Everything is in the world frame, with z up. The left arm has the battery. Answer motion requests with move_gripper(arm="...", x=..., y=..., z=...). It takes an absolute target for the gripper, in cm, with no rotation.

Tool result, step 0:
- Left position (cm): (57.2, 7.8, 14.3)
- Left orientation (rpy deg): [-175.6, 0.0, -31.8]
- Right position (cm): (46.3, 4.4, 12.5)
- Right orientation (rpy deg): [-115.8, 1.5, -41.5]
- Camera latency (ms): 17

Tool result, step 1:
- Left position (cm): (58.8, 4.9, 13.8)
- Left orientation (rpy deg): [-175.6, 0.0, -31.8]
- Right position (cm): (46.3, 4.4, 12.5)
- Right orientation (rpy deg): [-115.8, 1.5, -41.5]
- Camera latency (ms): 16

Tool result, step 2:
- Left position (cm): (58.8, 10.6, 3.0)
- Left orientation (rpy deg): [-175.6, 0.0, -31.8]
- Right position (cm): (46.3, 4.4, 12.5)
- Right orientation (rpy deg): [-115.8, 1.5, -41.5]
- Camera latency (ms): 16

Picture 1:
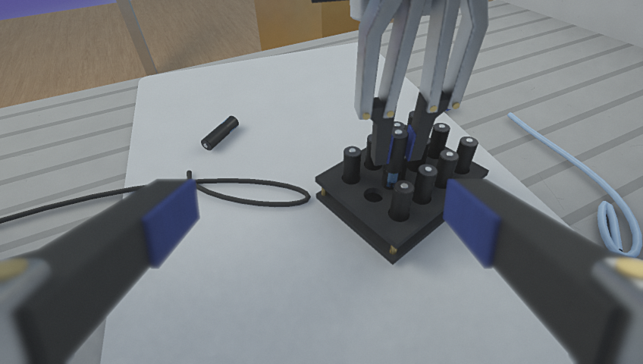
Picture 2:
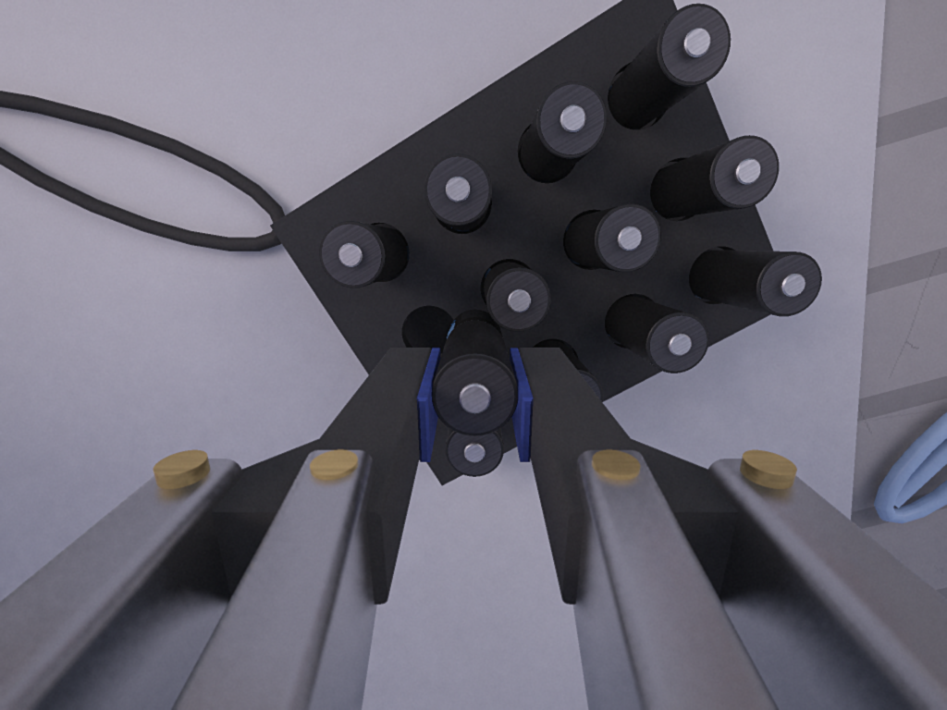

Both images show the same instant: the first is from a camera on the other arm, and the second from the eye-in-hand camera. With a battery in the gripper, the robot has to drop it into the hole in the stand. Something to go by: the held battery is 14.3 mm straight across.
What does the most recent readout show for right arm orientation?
[-115.8, 1.5, -41.5]

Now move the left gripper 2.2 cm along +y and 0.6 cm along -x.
move_gripper(arm="left", x=58.2, y=12.8, z=3.0)
